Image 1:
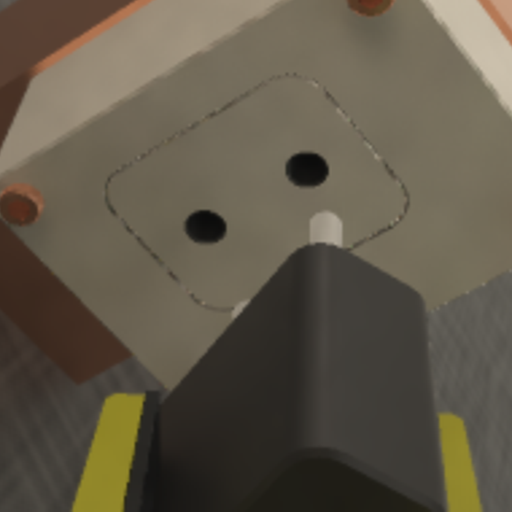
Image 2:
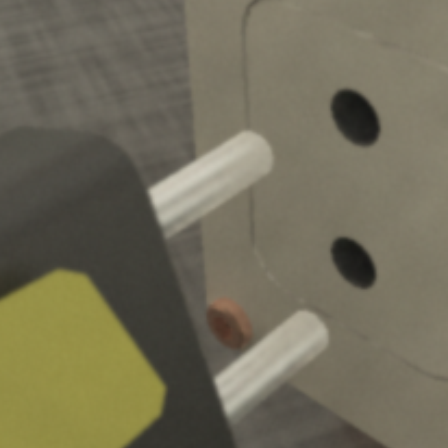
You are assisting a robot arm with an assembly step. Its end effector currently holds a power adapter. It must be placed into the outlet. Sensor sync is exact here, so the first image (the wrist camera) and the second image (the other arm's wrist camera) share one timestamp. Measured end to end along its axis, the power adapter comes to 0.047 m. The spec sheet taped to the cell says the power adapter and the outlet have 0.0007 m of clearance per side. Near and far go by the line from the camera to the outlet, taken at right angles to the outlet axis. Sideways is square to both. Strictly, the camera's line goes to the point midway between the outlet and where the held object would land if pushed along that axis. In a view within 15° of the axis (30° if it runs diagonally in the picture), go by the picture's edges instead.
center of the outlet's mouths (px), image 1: [255, 199]
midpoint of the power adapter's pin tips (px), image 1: [286, 267]
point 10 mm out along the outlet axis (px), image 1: [251, 244]
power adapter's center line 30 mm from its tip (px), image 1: [277, 452]
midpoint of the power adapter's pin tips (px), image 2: [287, 241]
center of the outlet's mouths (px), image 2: [354, 193]
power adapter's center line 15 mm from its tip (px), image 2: [169, 326]
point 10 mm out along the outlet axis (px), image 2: [290, 239]
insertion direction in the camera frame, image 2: [0.65, -0.39, 0.66]
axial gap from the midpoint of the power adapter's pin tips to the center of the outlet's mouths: 13.9 mm
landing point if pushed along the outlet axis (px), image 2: [379, 174]
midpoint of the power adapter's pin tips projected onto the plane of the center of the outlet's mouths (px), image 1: [289, 201]
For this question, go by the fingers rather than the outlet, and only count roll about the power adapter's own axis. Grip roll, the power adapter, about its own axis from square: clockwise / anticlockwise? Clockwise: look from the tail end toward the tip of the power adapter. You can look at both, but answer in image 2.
clockwise
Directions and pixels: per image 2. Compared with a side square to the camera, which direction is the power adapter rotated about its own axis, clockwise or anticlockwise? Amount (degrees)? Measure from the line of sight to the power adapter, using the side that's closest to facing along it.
clockwise, 30°
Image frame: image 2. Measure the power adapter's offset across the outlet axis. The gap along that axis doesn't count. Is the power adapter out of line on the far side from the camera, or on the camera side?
On the camera side, 5.2 mm.
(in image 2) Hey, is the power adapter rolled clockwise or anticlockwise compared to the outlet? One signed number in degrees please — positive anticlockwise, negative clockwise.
20
